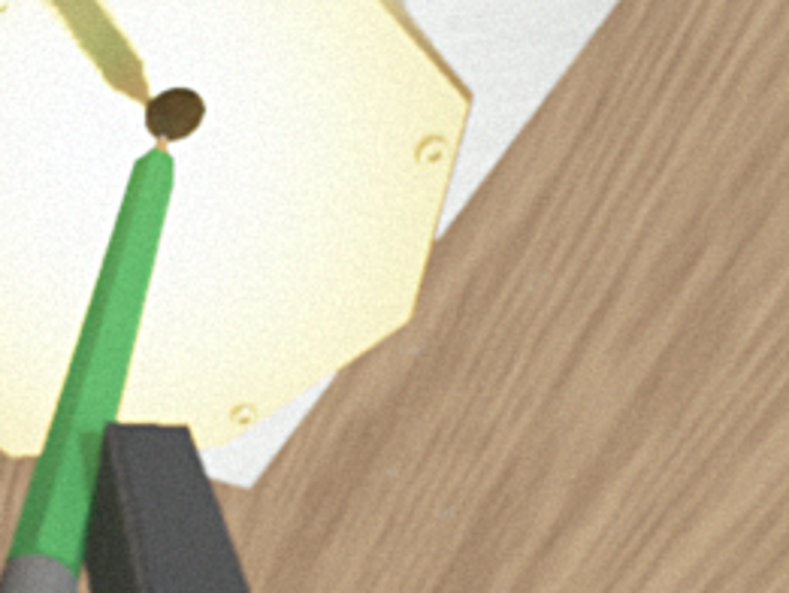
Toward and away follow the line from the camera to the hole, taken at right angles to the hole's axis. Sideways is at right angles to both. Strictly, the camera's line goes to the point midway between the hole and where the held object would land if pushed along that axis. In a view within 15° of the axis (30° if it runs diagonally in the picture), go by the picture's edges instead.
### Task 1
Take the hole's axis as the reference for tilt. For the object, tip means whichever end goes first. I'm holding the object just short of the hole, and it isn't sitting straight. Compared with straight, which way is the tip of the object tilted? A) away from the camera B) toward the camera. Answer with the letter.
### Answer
A
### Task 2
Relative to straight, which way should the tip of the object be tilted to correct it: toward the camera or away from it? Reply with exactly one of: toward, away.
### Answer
toward
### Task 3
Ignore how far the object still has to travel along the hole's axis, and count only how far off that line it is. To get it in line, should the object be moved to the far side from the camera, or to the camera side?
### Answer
To the camera side, 1 mm.
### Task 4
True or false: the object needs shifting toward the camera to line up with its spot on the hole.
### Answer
True
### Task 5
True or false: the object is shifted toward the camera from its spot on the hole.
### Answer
False
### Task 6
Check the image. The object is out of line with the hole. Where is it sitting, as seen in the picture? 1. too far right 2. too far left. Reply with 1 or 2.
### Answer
2
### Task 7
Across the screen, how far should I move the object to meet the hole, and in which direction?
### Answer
3 mm to the right
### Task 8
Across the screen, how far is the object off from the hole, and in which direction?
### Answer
3 mm to the left
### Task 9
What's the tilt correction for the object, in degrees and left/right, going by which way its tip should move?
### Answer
12° left
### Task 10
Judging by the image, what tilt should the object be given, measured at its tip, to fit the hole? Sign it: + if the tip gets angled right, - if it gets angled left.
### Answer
-12°
